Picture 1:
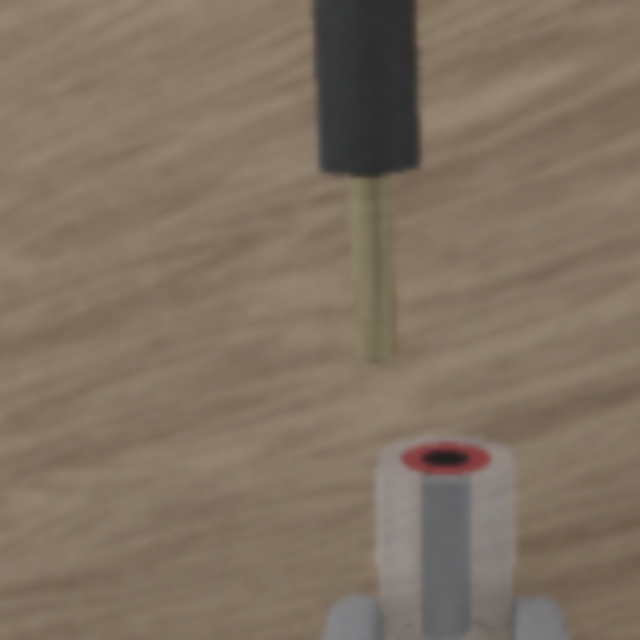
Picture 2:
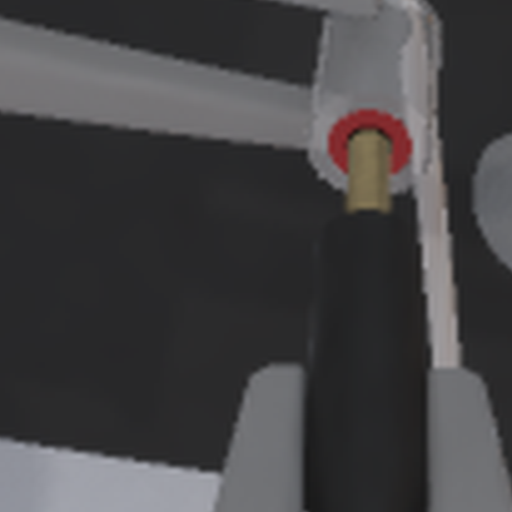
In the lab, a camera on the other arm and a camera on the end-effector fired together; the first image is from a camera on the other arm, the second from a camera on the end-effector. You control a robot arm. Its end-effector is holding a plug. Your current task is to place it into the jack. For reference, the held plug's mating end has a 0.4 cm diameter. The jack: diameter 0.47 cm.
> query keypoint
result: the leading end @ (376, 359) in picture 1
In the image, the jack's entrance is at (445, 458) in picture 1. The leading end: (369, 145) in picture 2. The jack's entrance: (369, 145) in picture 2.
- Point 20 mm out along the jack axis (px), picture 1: (445, 252)
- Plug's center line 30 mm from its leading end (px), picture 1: (365, 35)
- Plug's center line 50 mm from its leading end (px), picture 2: (365, 492)
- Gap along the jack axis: 9.7 mm
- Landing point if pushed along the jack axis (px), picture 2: (375, 91)
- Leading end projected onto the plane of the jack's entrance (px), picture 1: (377, 458)

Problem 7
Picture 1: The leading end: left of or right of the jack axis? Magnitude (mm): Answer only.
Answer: Left, 6.4 mm

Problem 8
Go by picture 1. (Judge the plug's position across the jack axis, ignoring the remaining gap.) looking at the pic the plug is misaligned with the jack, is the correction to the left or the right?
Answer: to the right

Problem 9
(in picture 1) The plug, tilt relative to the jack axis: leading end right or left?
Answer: Right

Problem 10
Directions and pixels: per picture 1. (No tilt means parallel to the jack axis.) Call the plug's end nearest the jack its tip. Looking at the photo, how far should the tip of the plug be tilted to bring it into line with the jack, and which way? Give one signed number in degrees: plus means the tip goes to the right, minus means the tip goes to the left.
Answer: -1.6°

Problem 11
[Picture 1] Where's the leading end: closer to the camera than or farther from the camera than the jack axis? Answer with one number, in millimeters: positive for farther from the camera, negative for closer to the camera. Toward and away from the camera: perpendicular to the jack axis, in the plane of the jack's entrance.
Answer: 0.2

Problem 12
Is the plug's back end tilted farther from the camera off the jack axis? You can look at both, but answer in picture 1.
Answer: Yes

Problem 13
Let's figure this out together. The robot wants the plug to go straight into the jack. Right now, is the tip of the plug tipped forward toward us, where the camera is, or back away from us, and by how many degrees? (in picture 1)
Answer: Forward toward us, 3.0 degrees.
